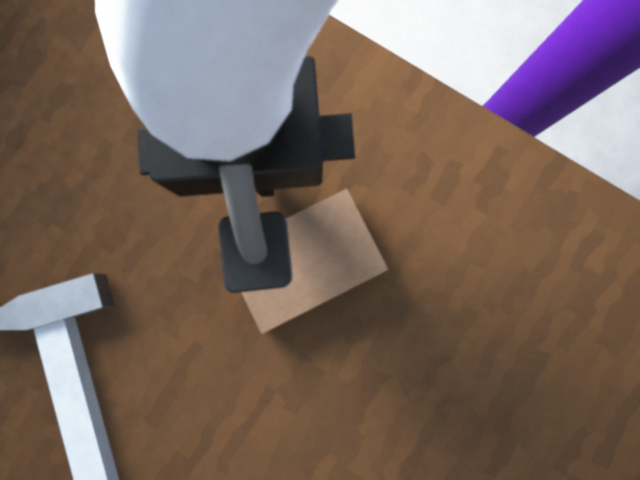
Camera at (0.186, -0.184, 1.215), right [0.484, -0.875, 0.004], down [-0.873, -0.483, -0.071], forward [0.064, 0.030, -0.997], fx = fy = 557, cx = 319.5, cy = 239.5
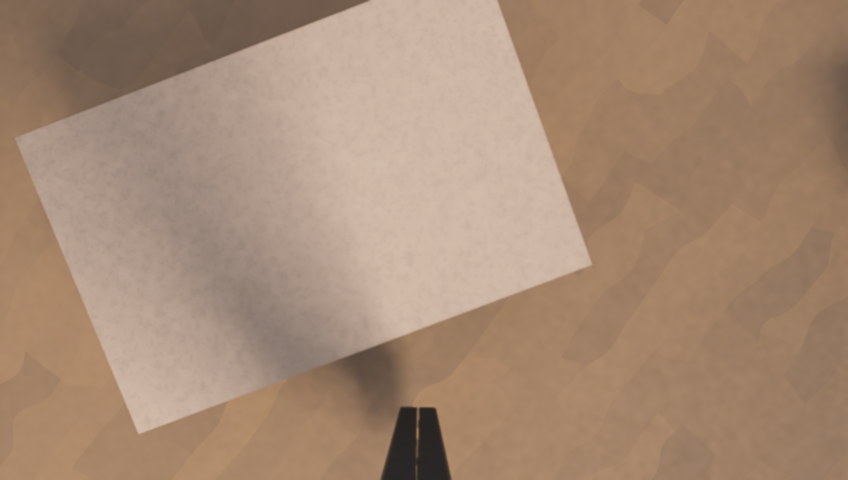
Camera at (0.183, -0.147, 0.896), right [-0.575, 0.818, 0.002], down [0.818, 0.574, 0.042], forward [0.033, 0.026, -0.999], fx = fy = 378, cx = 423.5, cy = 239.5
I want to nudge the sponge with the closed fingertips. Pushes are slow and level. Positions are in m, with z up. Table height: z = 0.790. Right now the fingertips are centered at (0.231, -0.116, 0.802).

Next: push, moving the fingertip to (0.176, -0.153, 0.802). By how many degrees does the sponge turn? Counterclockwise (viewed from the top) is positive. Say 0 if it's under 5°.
33

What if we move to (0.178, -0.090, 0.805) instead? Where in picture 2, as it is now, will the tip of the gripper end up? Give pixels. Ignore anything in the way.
(630, 342)
